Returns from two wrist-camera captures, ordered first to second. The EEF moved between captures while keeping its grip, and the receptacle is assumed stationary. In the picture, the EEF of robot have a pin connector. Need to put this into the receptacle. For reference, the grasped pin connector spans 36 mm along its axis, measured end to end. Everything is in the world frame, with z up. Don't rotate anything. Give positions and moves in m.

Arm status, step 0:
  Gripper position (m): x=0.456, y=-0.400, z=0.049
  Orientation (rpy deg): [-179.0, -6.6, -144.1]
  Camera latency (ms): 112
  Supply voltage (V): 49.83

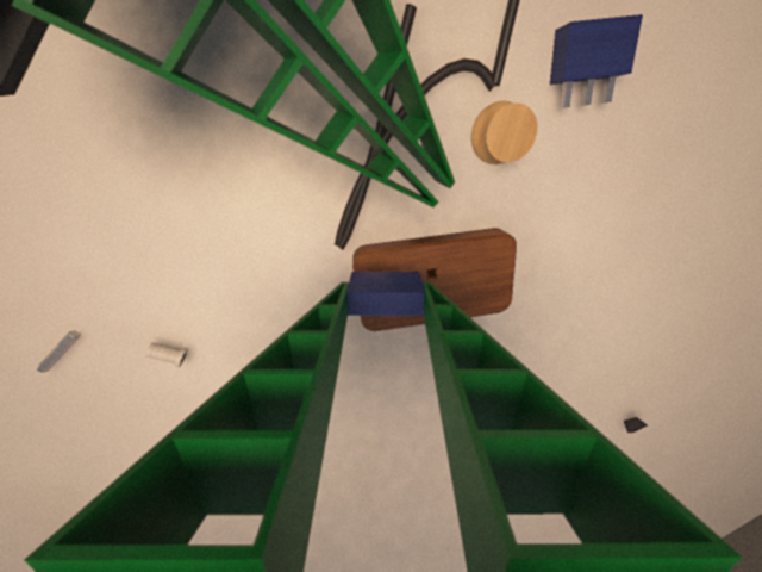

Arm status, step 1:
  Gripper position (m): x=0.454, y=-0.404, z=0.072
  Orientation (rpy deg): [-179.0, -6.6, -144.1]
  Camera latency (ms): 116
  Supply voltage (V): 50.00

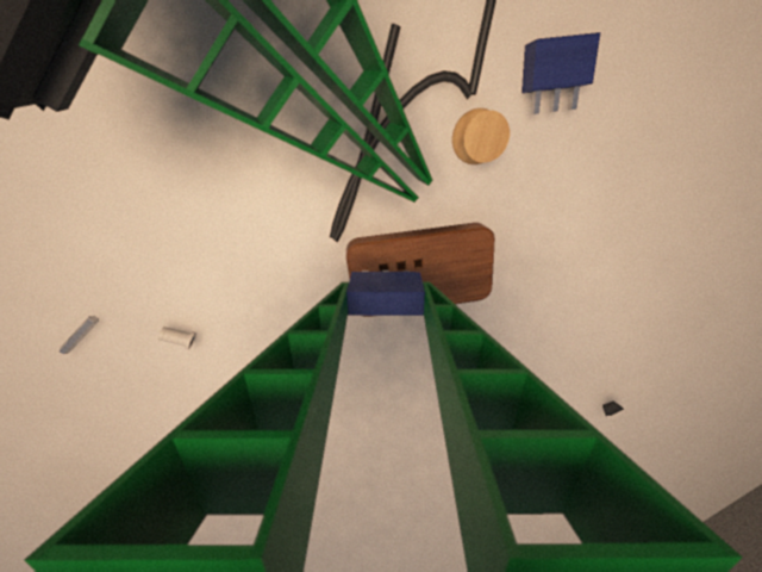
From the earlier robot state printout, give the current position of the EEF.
x=0.454, y=-0.404, z=0.072
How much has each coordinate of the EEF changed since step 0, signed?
x=-0.002, y=-0.004, z=0.023
